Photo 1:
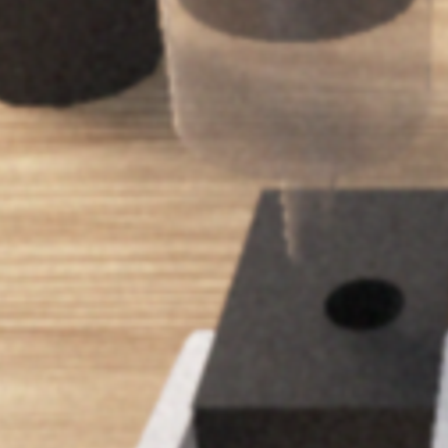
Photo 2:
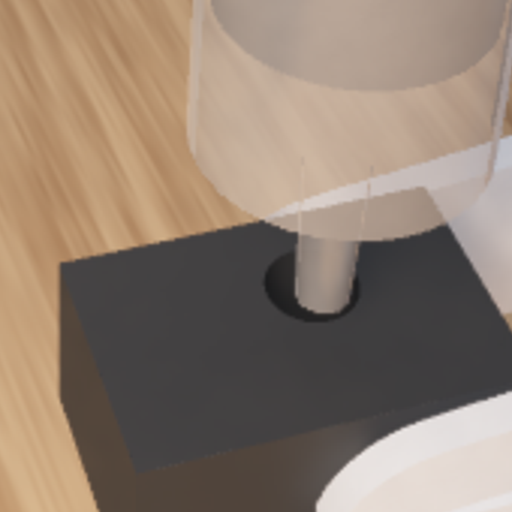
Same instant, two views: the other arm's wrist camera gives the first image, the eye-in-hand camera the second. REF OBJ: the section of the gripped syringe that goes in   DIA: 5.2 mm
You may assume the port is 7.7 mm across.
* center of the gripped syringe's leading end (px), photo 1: (311, 253)
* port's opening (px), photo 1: (364, 303)
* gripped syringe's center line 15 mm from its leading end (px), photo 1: (305, 117)
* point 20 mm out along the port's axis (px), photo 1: (349, 121)
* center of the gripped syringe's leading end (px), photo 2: (322, 293)
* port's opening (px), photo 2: (312, 285)
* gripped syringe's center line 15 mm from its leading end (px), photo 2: (339, 144)
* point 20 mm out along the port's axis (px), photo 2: (334, 100)
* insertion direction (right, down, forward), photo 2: [-0.02, 0.80, 0.61]
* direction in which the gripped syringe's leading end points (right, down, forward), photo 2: [-0.02, 0.83, 0.56]
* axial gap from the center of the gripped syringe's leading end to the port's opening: 4.7 mm
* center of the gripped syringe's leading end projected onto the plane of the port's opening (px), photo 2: (317, 334)
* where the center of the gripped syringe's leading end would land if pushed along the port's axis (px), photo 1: (315, 293)
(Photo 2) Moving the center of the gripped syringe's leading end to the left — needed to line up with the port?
yes
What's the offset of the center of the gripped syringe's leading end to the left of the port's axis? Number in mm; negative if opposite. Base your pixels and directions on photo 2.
-0.9
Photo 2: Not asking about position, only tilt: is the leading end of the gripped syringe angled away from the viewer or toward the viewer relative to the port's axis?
toward
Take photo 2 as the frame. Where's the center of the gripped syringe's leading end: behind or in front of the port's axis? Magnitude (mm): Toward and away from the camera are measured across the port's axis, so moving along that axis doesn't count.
5.0 mm in front
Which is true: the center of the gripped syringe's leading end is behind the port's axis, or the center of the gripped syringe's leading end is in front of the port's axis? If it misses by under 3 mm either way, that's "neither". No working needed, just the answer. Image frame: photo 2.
in front
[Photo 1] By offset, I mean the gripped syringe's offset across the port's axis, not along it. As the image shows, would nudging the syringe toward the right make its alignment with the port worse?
No
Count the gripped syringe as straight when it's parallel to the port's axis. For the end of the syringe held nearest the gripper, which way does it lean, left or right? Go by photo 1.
right
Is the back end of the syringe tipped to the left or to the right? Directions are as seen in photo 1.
right
